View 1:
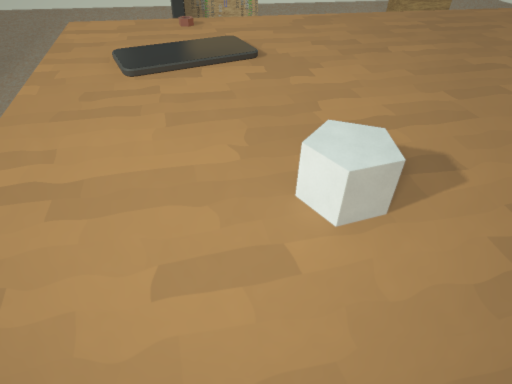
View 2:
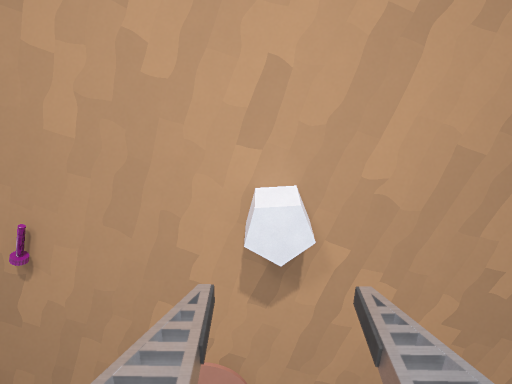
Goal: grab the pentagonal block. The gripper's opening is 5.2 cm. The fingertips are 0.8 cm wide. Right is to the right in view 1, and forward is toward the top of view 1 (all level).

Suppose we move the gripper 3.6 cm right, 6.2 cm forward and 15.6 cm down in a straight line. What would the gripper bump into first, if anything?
The pentagonal block
